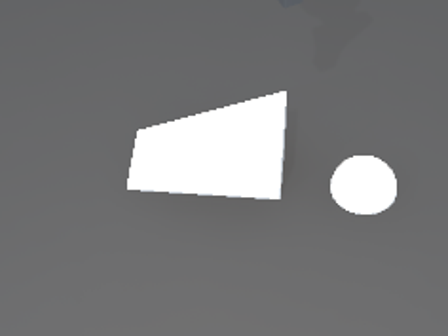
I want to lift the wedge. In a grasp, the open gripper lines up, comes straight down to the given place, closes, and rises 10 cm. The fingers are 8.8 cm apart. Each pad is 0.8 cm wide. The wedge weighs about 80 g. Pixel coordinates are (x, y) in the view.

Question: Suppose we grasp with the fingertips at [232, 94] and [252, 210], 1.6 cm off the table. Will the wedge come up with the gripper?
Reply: Yes
